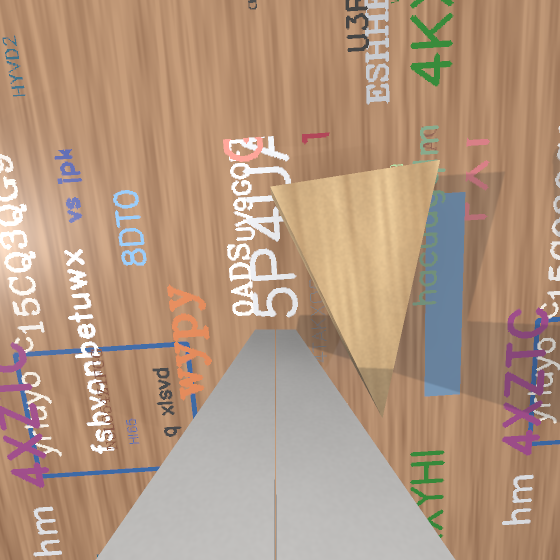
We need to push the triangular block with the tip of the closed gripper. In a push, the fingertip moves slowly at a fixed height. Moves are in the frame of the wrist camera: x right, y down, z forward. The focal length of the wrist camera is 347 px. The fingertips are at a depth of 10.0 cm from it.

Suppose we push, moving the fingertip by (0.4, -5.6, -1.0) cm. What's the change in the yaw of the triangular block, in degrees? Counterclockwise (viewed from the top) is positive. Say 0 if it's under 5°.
-24

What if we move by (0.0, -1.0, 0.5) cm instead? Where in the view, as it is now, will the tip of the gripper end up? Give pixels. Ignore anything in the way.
(275, 305)

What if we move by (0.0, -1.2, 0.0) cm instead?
(275, 300)
